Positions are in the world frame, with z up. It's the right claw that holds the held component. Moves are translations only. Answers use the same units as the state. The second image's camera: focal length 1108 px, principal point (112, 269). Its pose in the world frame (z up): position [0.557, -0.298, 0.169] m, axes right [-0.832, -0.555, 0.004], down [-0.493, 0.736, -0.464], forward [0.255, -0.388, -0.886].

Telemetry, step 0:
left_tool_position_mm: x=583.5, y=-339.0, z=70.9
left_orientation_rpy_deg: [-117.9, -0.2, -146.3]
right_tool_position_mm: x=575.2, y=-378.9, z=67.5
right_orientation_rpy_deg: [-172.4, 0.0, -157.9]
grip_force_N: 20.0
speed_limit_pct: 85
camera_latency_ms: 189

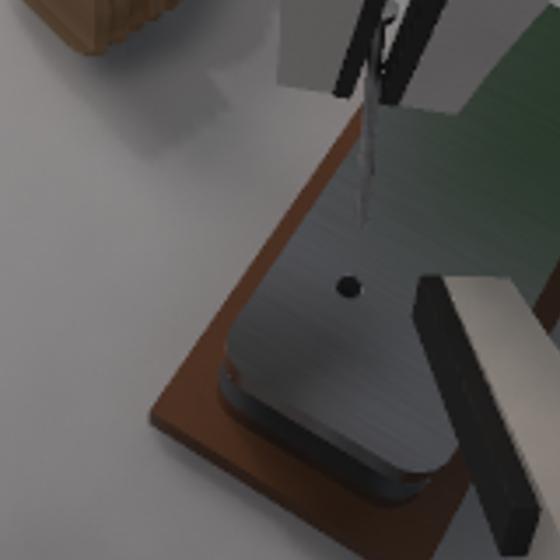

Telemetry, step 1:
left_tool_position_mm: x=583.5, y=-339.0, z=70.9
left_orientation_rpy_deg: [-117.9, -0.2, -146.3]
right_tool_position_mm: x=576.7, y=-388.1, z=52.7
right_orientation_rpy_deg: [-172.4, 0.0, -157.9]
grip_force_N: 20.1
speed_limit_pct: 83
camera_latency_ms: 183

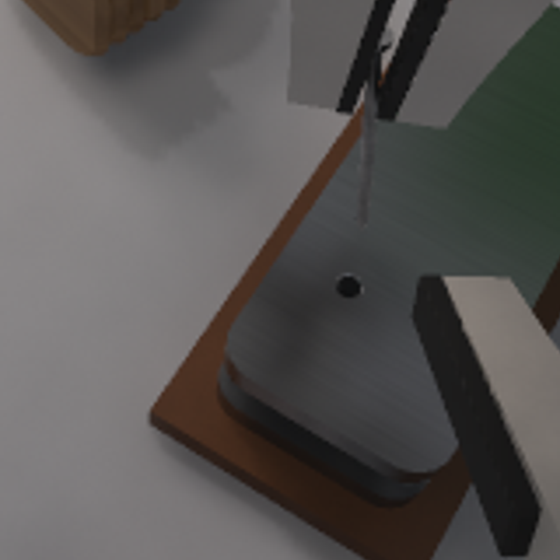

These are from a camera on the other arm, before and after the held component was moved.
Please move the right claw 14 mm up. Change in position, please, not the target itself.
x=0.0, y=0.0, z=14.0
